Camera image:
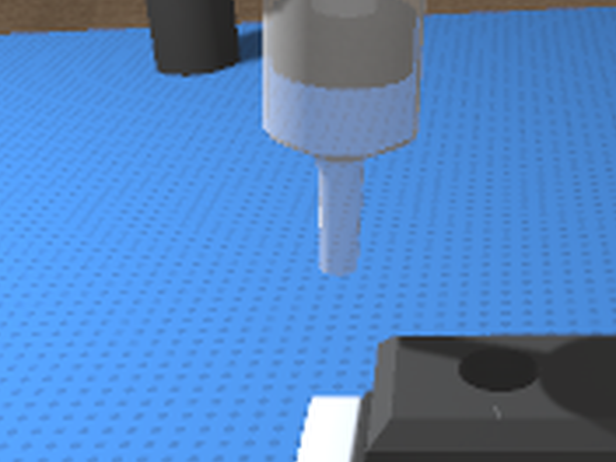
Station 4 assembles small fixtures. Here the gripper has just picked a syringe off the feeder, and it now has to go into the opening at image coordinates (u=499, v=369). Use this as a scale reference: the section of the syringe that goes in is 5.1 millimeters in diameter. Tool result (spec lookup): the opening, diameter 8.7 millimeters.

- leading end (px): (338, 267)
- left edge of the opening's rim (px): (458, 370)
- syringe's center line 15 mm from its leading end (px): (341, 140)
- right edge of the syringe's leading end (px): (357, 267)
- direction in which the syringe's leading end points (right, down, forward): [-0.05, 0.89, 0.45]
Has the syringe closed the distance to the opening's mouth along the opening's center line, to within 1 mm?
no
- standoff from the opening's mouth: 7.5 mm
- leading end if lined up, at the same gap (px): (499, 307)
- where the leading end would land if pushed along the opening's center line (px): (341, 326)
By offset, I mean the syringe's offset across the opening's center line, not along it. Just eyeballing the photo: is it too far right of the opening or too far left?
It's too far left.
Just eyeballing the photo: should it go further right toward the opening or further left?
It should go further right.
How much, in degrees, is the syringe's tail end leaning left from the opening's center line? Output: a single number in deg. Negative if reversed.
-4
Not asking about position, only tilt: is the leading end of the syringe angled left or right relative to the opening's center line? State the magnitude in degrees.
4° left
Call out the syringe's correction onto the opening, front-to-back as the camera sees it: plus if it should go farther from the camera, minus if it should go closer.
-9.8 mm
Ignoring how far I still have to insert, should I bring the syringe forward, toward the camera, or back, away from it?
I should bring it forward.
